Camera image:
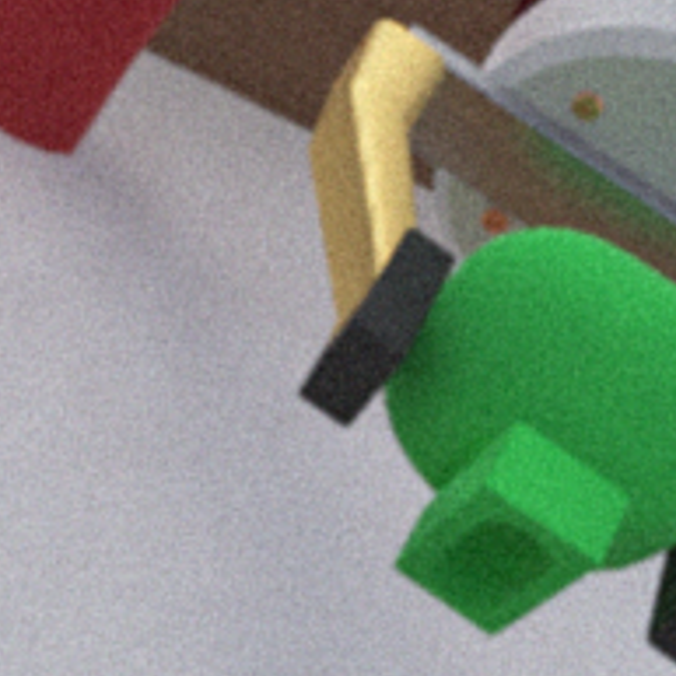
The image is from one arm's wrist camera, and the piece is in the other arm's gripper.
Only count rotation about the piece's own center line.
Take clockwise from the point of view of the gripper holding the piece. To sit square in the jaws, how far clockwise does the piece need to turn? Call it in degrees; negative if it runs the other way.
-1
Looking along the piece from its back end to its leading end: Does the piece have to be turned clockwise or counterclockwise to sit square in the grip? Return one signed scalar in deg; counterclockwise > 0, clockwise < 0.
+1
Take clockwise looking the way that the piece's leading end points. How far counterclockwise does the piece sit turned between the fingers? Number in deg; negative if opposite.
-1
